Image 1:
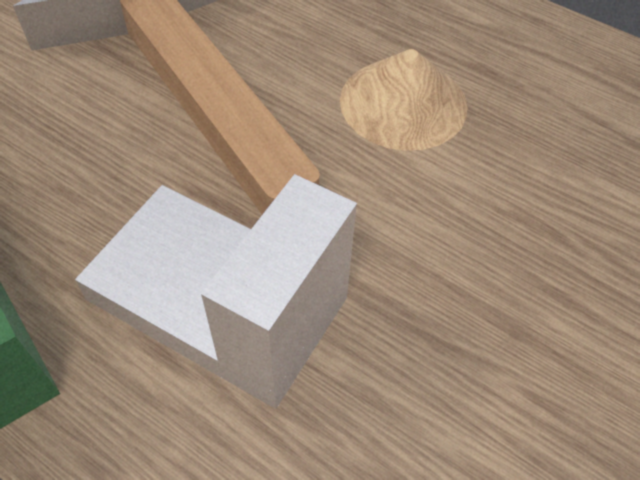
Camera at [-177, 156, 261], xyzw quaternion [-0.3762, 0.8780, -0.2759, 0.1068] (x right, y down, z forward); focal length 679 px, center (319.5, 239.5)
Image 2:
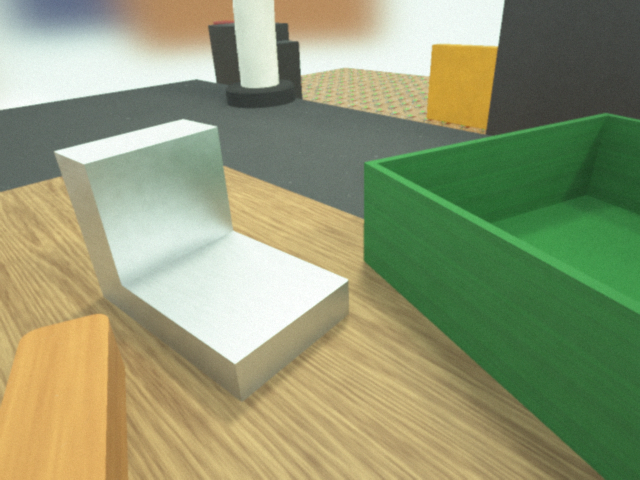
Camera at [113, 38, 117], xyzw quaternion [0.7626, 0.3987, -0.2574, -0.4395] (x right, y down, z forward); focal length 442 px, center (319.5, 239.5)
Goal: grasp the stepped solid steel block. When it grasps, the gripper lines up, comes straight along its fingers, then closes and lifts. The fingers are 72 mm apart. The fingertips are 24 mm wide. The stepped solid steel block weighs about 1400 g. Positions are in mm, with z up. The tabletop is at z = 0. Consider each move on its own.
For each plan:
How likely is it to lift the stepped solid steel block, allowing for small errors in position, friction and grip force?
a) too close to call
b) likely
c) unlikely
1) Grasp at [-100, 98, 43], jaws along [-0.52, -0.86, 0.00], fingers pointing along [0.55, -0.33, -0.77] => c
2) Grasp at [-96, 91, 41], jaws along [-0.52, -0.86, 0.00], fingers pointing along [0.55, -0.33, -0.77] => c
